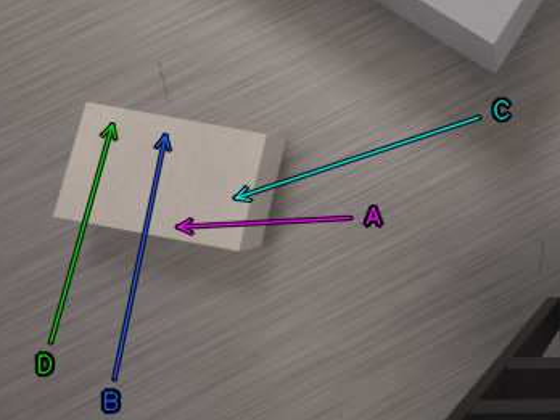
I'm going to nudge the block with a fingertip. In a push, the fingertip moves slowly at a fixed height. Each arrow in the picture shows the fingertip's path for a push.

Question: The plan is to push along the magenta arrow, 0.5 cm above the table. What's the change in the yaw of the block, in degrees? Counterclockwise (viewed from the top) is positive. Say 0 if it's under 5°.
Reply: -45
